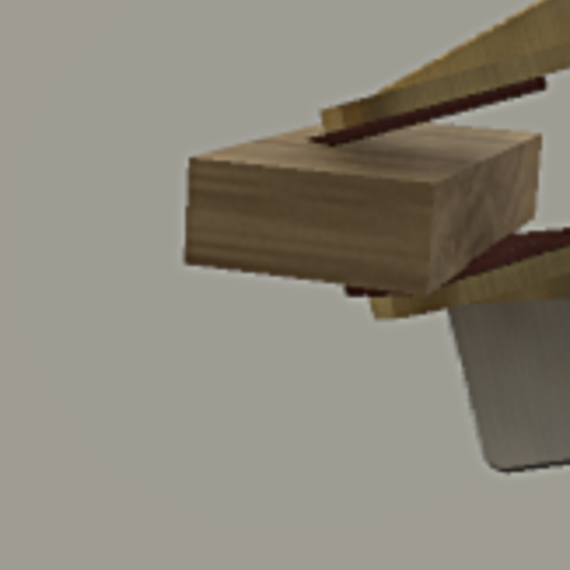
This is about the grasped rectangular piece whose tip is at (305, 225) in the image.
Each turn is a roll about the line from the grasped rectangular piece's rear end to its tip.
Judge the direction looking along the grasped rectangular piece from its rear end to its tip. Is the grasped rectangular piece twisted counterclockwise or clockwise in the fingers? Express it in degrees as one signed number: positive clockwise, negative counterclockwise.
-19

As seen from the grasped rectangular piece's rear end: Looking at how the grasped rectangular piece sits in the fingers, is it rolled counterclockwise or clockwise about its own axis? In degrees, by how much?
Counterclockwise, 19°

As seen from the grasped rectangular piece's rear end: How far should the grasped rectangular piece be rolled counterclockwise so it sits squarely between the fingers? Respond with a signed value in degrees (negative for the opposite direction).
-19

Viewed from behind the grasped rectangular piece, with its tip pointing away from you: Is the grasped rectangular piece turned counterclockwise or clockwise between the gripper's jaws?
Counterclockwise
